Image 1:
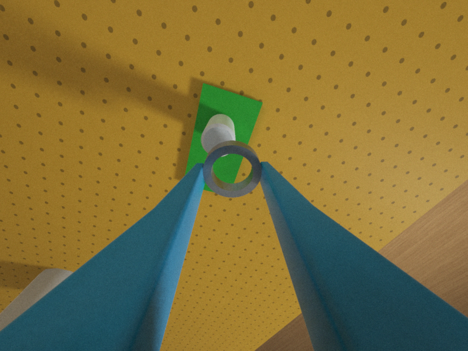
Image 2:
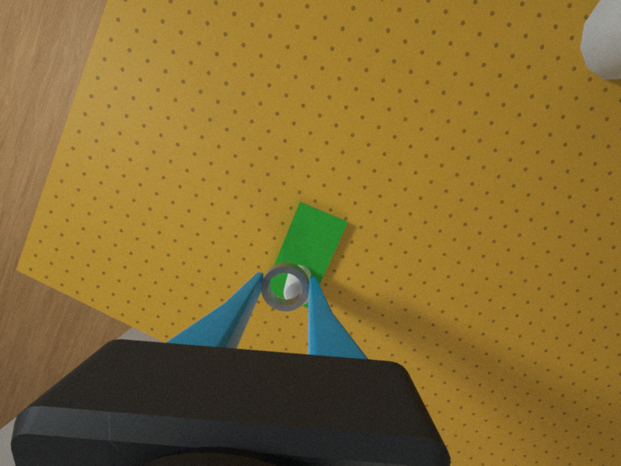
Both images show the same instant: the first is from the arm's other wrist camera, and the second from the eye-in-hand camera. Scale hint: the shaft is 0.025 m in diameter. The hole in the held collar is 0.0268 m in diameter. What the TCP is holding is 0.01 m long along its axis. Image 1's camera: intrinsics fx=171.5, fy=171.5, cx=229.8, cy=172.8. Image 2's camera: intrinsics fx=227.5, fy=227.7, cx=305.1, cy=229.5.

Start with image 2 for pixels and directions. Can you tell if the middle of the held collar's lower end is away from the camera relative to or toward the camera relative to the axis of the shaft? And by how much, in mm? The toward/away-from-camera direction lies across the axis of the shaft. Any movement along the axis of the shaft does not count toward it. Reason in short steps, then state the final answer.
Image 2: leading end at (286, 284), shaft at (297, 294)
Image 1: leading end at (232, 166), shaft at (218, 141)
Let g be the gap along the axis, d the offset away from image 2's camera, and s the offset to the right in image 2
s ≈ -10.9 mm
In image 2 it looks -6.7 mm out along the axis: 0.44 g + 0.9 d + 0.05 s = -6.7
In image 1 it looks 14.6 mm out along the axis: 0.31 g - 0.94 d + 0.14 s = 14.6
Solving: g = 12.6 mm, d = -13.0 mm
=> Toward, 13.0 mm
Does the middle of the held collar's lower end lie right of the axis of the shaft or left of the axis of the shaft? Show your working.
Leading end at (286, 284), shaft at (297, 294)
Gap along the axis ≈ 12.5 mm
Pushed straight on, it lands at (287, 278)
Its miss has a component of 12.4 px left
Scale that way ≈ 1.14 px/mm
Offset = 12.4 / 1.14 = 10.9 mm
=> Left
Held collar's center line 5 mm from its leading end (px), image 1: (232, 170)
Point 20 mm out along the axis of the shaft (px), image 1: (216, 151)
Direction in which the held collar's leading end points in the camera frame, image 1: [0.01, -0.47, 0.88]
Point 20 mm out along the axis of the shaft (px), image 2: (296, 305)
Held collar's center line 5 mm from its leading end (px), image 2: (285, 286)
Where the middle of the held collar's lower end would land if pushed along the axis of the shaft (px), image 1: (231, 159)
